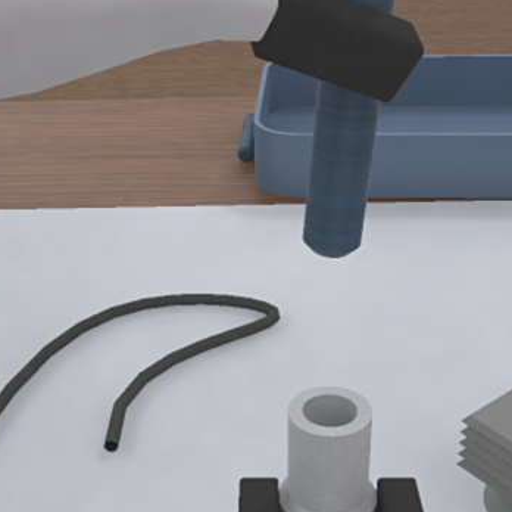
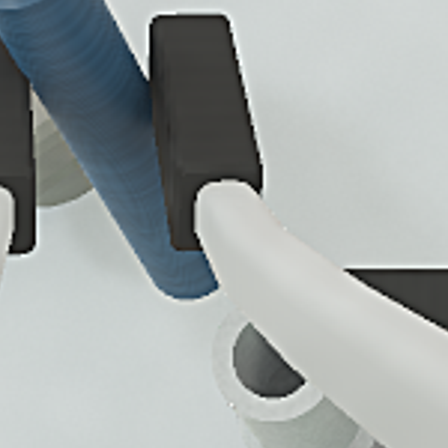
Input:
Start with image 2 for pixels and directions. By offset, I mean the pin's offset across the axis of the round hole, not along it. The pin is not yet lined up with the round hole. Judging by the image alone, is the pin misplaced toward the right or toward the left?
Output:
Toward the left
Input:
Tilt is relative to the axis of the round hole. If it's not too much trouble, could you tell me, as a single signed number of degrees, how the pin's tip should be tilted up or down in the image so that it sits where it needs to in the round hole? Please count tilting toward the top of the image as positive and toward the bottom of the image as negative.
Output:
+5°
